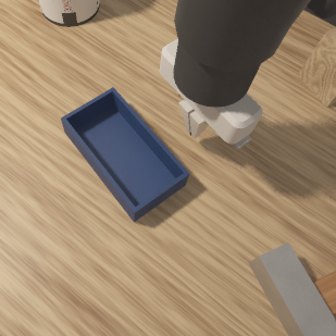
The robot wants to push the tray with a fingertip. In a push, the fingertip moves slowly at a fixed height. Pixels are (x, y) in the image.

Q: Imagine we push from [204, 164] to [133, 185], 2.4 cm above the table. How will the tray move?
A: It slides, and turns clockwise by about 35° (seen from above).
